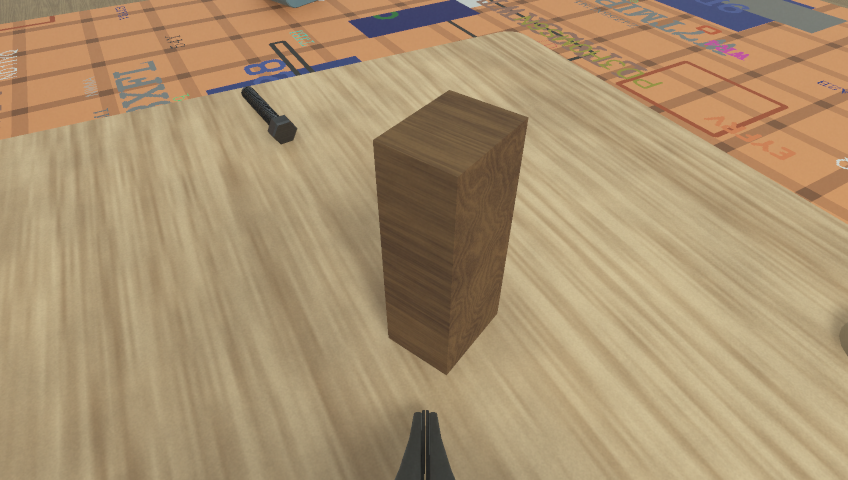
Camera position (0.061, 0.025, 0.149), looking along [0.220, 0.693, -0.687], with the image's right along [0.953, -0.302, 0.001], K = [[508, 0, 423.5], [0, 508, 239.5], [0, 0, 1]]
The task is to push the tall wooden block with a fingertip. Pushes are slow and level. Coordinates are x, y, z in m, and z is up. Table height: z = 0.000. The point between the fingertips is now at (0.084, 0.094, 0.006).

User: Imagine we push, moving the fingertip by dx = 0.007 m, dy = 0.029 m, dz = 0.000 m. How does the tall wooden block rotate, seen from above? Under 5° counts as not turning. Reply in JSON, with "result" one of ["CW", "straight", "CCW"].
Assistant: {"result": "CW"}

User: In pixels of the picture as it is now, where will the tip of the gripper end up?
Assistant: (418, 339)

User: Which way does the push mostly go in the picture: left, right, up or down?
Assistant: up

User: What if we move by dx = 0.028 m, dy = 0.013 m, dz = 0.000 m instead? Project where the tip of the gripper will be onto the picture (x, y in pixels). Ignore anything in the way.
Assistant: (493, 360)

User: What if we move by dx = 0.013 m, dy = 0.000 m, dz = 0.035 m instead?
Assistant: (472, 340)
